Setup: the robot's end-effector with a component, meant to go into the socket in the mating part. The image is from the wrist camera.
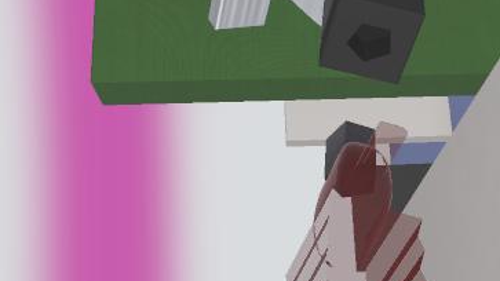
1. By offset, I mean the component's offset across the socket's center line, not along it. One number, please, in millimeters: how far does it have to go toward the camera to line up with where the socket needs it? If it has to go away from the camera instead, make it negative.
+3 mm
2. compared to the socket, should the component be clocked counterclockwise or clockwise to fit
counterclockwise
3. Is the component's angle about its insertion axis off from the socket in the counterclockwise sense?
No.
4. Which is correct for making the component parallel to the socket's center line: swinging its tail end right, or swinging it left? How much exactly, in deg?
Left, 0.4 degrees
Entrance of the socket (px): (370, 42)
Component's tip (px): (352, 139)
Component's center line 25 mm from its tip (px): (351, 267)
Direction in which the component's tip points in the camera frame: [0.02, -0.65, 0.76]
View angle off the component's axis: 41.9 degrees
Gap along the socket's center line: 22 mm
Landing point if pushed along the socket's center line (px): (354, 56)
